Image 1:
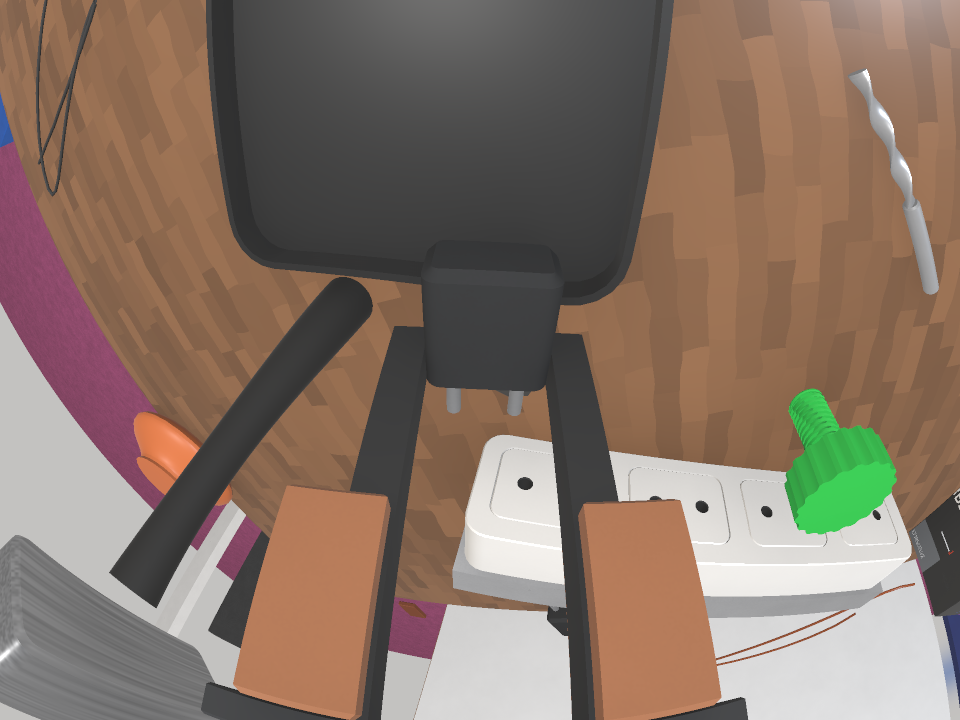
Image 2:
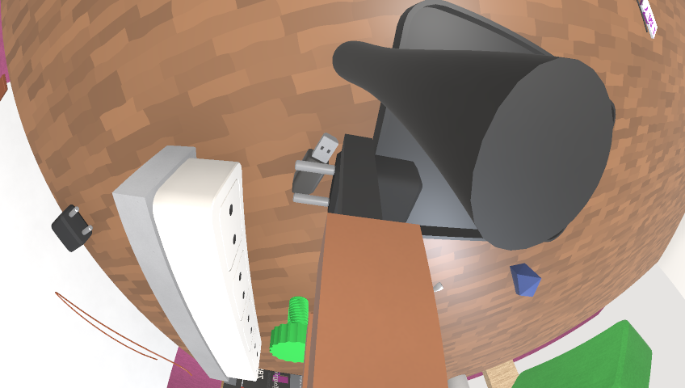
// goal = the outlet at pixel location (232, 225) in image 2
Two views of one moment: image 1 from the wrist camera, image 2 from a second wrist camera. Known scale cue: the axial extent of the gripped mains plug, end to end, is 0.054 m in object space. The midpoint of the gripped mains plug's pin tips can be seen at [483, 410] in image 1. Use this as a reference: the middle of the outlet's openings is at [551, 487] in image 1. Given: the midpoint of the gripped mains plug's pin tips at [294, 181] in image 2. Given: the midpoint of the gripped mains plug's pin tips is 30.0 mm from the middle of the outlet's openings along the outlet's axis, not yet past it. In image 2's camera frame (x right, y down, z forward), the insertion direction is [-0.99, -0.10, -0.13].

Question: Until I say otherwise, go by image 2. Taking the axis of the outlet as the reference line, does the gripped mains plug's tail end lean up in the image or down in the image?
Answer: Down
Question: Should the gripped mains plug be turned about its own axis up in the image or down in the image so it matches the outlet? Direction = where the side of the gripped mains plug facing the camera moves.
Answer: Up
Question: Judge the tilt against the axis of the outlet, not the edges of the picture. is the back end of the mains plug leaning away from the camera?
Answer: no
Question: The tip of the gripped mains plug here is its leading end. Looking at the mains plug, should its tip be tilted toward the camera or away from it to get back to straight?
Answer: toward
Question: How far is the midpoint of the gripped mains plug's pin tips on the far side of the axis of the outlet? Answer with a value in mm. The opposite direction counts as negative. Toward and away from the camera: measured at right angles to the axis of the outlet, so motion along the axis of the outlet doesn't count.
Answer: -12.6
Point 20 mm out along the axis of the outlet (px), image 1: [560, 452]
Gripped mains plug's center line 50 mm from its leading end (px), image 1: [492, 270]
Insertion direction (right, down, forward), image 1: [-0.03, 0.79, 0.61]
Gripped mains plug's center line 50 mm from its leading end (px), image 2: [401, 197]
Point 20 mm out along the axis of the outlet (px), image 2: [271, 229]
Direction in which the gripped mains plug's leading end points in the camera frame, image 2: [-0.99, -0.14, -0.09]
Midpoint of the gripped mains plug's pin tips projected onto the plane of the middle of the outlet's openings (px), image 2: [230, 175]
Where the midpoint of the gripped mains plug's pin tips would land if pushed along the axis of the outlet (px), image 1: [480, 468]
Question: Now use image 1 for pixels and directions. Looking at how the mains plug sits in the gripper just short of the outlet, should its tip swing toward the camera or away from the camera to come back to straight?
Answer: Its tip should swing 3° toward the camera.
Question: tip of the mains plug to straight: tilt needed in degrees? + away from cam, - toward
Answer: -3°
